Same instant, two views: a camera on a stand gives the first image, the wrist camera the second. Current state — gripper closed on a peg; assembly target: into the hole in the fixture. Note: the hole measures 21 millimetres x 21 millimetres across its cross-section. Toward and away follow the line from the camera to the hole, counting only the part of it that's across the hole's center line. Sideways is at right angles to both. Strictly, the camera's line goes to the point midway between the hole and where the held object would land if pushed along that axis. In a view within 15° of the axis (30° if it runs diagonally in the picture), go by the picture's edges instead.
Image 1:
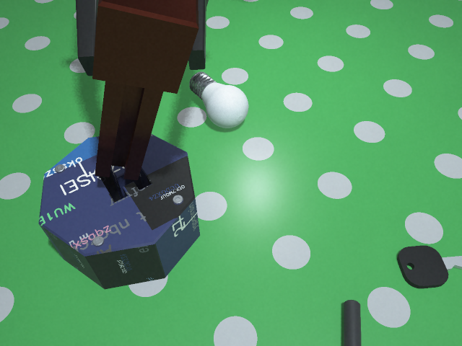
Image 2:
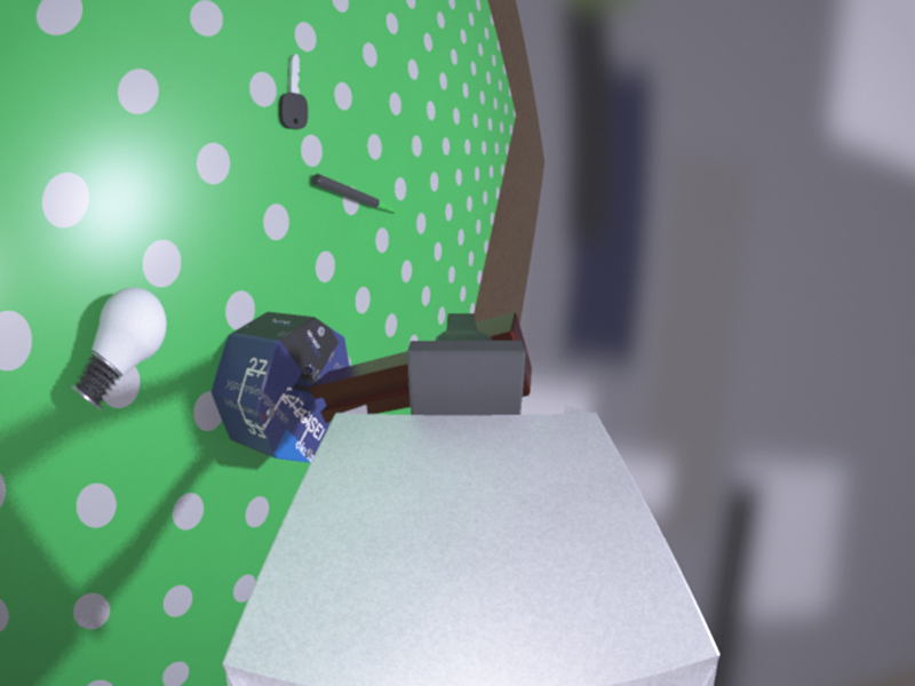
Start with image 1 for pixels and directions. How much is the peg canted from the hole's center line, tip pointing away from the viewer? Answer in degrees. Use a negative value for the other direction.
+14.7
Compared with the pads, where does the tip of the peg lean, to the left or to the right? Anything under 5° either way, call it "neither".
left
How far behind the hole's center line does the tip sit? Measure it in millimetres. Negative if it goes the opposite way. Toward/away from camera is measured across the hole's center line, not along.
+1.2
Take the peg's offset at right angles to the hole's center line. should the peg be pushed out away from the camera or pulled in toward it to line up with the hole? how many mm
pulled in toward the camera, 1.2 mm
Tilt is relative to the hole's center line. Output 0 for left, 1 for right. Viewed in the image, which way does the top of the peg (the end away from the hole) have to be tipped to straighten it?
0
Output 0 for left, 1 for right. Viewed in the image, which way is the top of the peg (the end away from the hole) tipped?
1
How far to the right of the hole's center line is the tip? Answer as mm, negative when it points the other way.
-0.2
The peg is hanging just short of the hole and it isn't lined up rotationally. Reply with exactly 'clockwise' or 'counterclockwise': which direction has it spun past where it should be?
clockwise
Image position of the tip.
(118, 160)
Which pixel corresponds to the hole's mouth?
(124, 179)
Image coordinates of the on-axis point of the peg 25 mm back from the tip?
(123, 132)
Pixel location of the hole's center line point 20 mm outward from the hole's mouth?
(116, 154)
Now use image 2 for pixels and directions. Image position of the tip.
(326, 396)
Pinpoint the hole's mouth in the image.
(307, 390)
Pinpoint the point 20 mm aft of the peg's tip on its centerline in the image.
(357, 389)
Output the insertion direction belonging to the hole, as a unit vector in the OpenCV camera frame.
[-0.94, -0.12, 0.31]
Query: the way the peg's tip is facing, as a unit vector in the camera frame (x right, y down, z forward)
[-0.93, 0.24, 0.28]
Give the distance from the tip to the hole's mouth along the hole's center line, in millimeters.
13.6
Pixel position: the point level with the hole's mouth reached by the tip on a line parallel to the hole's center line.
(306, 392)
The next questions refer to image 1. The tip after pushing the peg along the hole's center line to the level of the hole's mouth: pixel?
(123, 177)
